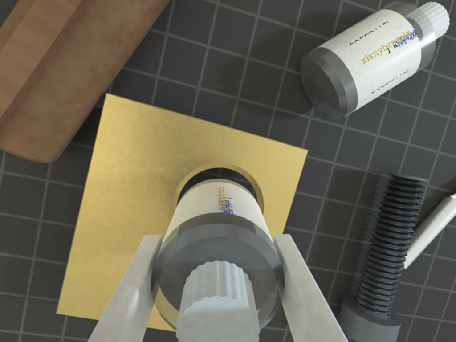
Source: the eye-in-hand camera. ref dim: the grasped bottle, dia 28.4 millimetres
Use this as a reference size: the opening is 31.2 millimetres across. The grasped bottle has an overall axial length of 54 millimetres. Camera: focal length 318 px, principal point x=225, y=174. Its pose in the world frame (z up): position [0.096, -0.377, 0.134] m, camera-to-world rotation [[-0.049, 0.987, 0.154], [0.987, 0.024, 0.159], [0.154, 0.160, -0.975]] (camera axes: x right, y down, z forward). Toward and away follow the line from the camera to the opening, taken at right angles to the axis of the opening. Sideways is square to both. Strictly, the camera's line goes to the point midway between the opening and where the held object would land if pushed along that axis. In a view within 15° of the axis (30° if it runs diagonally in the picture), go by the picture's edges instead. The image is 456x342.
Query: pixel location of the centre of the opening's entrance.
x=218, y=209
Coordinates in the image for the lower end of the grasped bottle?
x=218, y=218
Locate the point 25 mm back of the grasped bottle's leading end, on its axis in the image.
x=218, y=253
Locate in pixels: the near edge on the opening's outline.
x=201, y=172
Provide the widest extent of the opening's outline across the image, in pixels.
83
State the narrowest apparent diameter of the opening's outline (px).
79
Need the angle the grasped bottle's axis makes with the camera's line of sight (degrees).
21
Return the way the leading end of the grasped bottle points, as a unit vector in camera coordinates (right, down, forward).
[-0.02, -0.22, 0.97]
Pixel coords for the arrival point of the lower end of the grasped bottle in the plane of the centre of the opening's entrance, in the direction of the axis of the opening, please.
x=213, y=208
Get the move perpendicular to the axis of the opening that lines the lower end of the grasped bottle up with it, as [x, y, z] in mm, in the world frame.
[0.3, 2.0, 0.0]
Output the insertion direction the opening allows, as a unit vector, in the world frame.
[0.00, 0.00, -1.00]
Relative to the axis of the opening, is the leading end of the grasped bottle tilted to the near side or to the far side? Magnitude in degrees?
0°
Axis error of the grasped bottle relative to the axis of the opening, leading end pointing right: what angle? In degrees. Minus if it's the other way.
8
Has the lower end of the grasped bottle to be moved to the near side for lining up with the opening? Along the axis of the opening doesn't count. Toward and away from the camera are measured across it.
no
